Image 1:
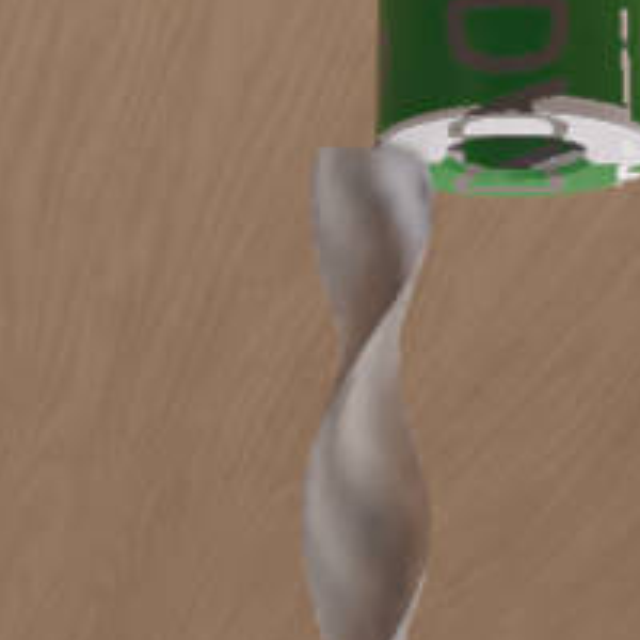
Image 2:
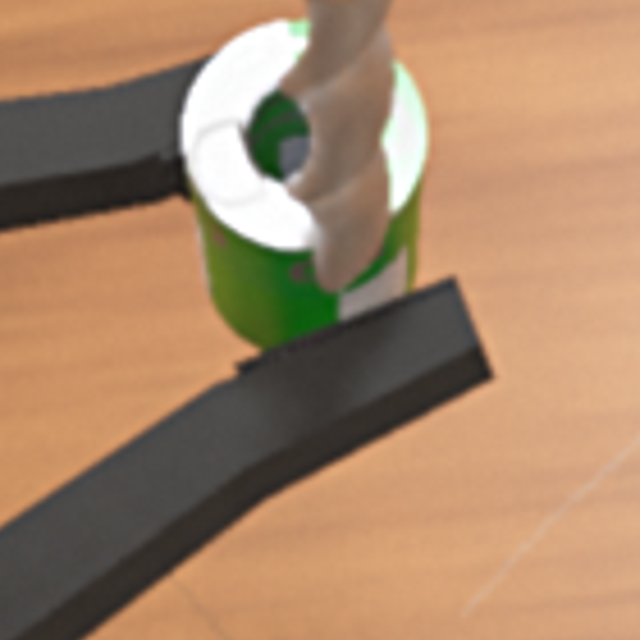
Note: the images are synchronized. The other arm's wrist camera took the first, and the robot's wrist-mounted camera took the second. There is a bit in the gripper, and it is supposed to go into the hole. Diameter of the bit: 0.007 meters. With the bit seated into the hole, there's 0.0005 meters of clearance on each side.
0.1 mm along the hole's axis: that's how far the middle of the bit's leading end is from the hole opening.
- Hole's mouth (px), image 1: (516, 157)
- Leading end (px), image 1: (372, 158)
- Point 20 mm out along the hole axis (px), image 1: (519, 516)
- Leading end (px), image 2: (338, 242)
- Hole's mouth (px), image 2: (304, 131)
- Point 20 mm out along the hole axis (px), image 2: (299, 9)
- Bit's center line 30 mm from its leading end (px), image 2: (336, 62)
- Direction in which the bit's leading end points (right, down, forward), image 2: [0.04, 0.48, 0.87]
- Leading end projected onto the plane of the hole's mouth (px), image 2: (338, 243)
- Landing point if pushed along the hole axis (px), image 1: (372, 155)
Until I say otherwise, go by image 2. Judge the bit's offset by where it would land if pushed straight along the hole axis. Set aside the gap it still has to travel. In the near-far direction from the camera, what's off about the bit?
It's too near the camera.
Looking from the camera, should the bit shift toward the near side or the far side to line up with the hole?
Far side
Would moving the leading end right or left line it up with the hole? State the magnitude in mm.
Left, 2.1 mm
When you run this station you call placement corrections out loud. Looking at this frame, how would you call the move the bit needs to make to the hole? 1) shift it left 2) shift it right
1
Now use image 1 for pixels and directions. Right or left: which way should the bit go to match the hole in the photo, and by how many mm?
Right, 8.2 mm
